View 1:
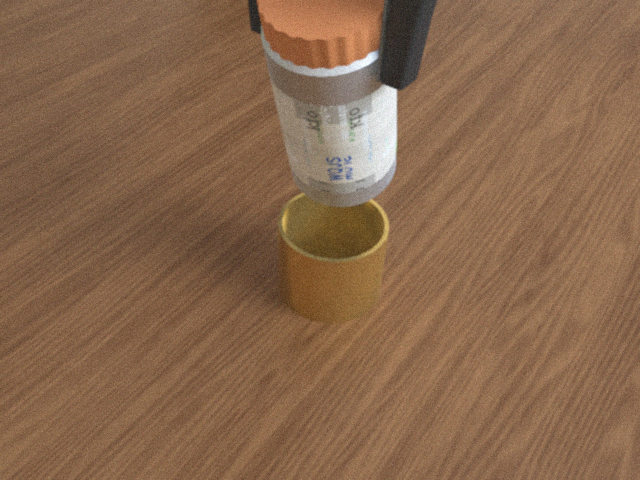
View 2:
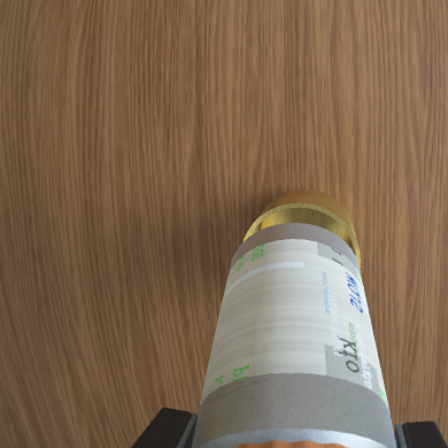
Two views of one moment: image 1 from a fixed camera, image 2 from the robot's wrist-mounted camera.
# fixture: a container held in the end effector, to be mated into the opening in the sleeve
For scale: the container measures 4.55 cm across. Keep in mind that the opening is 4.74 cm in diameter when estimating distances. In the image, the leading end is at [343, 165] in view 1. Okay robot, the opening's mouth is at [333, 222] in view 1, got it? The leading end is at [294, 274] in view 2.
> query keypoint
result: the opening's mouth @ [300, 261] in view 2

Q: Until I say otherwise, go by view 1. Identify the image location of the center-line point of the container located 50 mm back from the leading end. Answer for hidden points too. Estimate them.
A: [334, 85]
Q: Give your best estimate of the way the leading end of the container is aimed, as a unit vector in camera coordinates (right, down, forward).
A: [0.10, 0.50, 0.86]
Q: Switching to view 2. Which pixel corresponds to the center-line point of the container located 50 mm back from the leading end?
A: [294, 384]
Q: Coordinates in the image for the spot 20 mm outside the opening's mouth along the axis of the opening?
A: [296, 277]
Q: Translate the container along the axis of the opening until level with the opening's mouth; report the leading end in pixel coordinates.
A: [300, 251]
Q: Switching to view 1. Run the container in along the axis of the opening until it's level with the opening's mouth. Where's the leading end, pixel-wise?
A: [339, 217]
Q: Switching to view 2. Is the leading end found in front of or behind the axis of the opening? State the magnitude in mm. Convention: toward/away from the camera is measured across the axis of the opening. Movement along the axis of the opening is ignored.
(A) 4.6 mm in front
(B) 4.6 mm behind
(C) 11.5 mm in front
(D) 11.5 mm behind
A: A
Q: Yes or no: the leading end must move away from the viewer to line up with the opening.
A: Yes
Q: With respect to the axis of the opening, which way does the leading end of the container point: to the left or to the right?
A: Left
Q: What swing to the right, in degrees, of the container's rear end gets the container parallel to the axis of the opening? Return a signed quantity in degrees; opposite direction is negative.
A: -7
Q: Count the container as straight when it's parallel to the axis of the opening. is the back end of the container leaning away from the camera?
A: yes
